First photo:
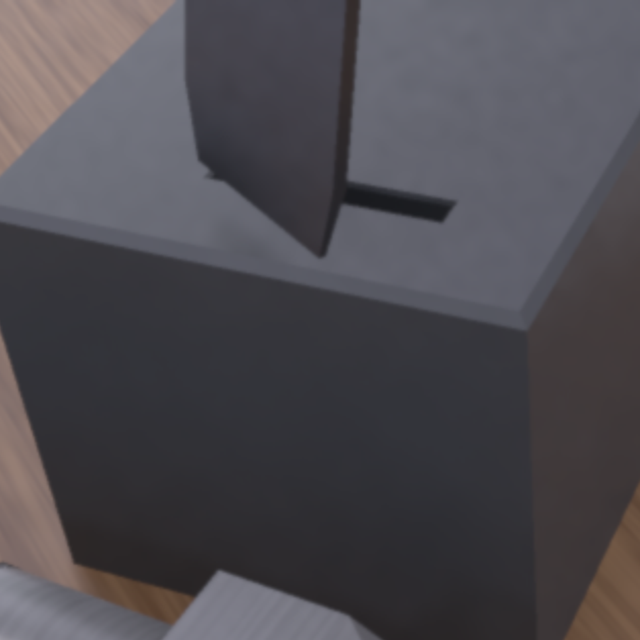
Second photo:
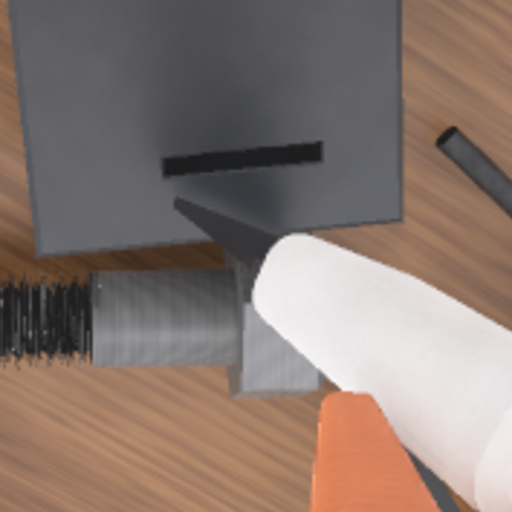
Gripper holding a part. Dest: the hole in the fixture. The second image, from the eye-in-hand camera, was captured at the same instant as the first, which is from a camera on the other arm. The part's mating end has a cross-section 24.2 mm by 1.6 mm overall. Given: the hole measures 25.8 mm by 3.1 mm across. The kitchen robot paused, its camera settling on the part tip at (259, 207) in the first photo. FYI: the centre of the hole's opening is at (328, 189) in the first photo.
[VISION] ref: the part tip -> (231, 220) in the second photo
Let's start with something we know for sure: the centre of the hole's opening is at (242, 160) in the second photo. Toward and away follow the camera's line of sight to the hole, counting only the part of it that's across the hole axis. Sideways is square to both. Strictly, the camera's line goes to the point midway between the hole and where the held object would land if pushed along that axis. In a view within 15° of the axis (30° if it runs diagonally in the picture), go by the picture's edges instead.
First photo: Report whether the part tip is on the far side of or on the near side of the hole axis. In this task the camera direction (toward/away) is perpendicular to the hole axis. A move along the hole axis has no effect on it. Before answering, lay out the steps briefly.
The first photo: tip at (259, 207), hole at (328, 189)
The second photo: tip at (231, 220), hole at (242, 160)
Let g be the gap along the axis, d the offset away from the first photo's camera, and s the offset to the right in the first photo
s ≈ -6.9 mm
In the first photo it looks -0.9 mm out along the axis: 0.84 g + 0.55 d + 0.01 s = -0.9
In the second photo it looks 8.1 mm out along the axis: 0.3 g - 0.94 d - 0.15 s = 8.1
Solving: g = 3.3 mm, d = -6.5 mm
Final answer: Near side
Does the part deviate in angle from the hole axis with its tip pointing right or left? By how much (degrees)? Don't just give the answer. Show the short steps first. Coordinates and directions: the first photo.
Tip at (259, 207)
10 mm back along its center line: (263, 112)
If it were straight, that would be at (244, 115)
The difference has a component of 18.9 px right
At about 10.85 px/mm, that's 18.9 / 10.85 = 1.7 mm
Its back end leans asin(1.7 / 10) = 10° that way, so its tip points left
Final answer: Left, 10°
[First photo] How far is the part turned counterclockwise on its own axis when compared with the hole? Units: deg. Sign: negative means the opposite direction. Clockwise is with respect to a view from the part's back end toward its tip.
-29
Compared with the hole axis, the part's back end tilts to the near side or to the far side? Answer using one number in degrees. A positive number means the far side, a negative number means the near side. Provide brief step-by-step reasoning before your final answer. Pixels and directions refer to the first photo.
If it were straight, the part would be seen about 57° from end-on
It's seen about 59° from end-on
Its back end leans 59 - 57 = 2° to the far side, so its tip points to the near side
Final answer: +2
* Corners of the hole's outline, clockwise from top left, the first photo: (222, 160), (452, 202), (440, 220), (208, 176)
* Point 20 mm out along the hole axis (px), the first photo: (304, 3)
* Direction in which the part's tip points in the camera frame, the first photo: [-0.11, 0.73, 0.68]
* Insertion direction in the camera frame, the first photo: [0.06, 0.69, 0.73]
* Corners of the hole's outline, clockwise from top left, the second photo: (163, 159), (321, 143), (321, 161), (164, 177)
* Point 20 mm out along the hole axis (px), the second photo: (260, 196)
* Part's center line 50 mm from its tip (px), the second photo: (325, 287)
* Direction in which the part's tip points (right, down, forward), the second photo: [-0.14, -0.23, 0.96]
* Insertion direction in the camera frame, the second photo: [-0.02, -0.37, 0.93]
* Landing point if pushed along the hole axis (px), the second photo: (229, 214)
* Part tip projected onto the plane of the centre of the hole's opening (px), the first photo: (264, 235)
